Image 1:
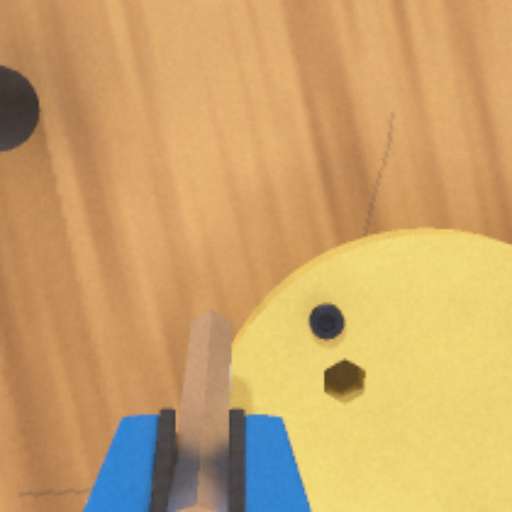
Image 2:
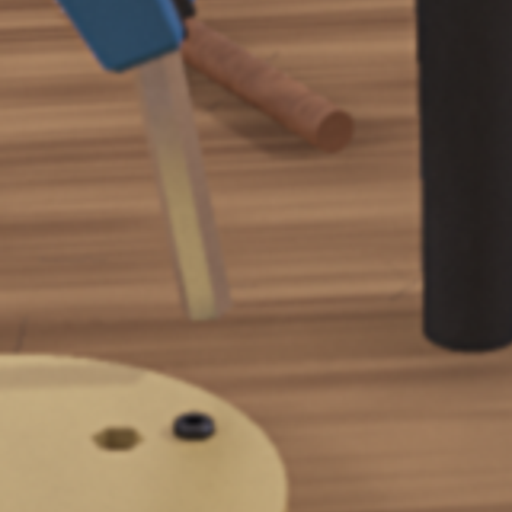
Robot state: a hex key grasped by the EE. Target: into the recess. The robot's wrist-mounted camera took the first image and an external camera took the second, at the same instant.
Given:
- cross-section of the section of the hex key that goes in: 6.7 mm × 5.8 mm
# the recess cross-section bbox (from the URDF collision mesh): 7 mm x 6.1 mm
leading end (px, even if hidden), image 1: (211, 331)
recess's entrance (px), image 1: (344, 381)
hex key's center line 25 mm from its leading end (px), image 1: (206, 401)
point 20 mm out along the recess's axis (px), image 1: (356, 414)
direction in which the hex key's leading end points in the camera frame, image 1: [0.00, -0.25, 0.97]
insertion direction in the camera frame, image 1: [0.02, -0.08, 1.00]
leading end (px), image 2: (208, 311)
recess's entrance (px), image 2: (117, 438)
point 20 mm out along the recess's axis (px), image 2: (113, 294)
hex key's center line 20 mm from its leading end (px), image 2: (179, 172)
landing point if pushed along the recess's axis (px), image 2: (209, 369)
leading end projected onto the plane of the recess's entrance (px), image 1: (214, 321)
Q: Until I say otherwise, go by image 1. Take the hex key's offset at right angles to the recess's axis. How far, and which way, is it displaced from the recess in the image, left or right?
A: 19.8 mm left
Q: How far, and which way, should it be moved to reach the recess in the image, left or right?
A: 19.8 mm right
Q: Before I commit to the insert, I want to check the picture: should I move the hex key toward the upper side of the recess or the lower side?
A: Move it toward the lower side in the picture.
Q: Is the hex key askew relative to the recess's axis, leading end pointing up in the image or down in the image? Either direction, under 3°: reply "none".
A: up
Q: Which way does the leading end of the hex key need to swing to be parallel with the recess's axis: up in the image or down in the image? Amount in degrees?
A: down, 10°
